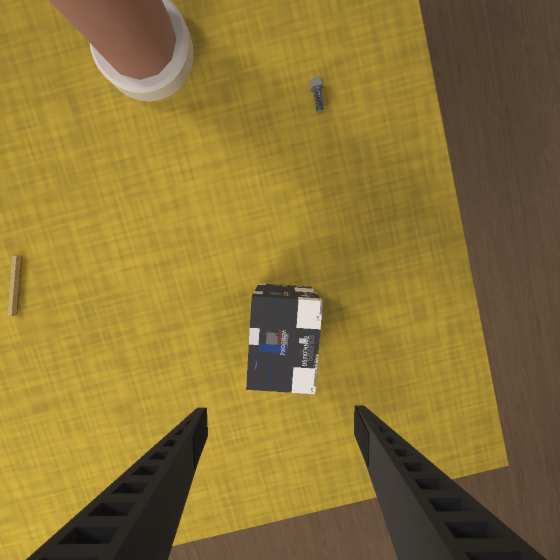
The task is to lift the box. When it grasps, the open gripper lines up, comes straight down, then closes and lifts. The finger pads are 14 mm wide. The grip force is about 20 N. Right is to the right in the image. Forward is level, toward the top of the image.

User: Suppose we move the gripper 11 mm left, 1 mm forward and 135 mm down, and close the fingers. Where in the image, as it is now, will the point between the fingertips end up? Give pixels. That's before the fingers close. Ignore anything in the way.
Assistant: [267, 336]

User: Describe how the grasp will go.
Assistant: A finger hits the box on the way in.

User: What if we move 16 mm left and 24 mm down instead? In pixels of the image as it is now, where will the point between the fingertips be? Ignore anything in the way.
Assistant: [250, 396]

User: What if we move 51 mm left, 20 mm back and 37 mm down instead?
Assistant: [194, 418]

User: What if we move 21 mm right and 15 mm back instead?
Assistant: [324, 449]

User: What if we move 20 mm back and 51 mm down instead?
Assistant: [280, 406]

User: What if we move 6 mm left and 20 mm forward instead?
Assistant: [267, 380]

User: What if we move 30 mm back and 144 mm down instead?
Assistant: [279, 366]

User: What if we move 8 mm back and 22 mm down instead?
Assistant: [280, 412]

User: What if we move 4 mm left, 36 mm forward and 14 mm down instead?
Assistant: [273, 337]
